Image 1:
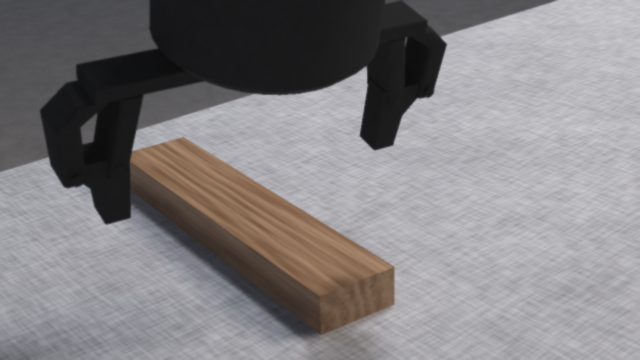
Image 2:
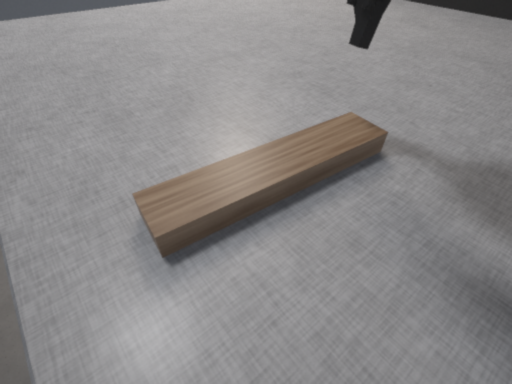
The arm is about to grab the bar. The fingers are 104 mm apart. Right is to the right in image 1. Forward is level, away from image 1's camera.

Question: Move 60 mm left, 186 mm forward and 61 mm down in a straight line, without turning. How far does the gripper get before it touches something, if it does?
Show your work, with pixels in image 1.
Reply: Path of the gripper's tip: (253, 173) to (175, 140)
Height above the table: 72 mm to 11 mm
Nothing is in the way.
Answer: All the way
